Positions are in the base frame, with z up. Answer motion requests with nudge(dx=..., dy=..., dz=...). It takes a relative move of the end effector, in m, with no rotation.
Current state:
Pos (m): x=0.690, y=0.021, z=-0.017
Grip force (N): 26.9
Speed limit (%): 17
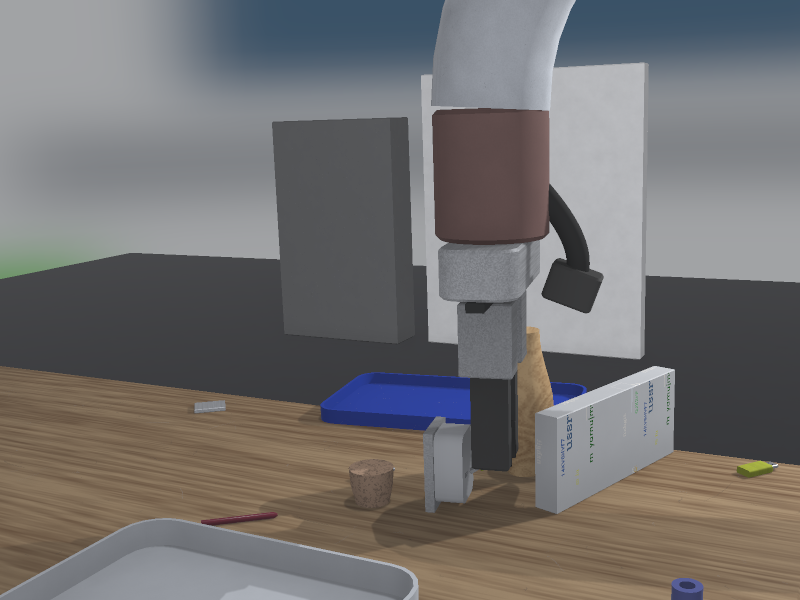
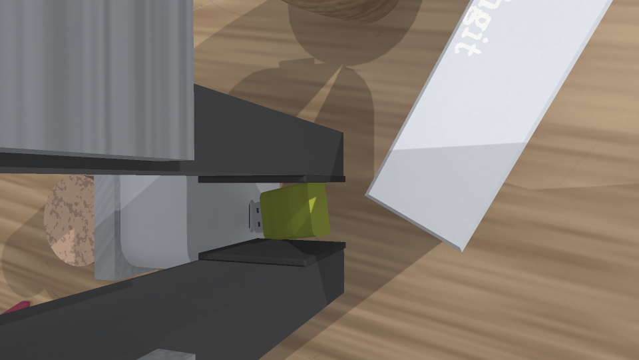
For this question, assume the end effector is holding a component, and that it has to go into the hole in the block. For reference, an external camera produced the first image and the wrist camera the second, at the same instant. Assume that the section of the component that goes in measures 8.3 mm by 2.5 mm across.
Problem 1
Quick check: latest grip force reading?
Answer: 26.9 N

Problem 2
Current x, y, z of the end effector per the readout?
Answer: x=0.690, y=0.021, z=-0.017

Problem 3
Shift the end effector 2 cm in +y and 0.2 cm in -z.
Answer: nudge(dx=0.000, dy=0.020, dz=-0.002)
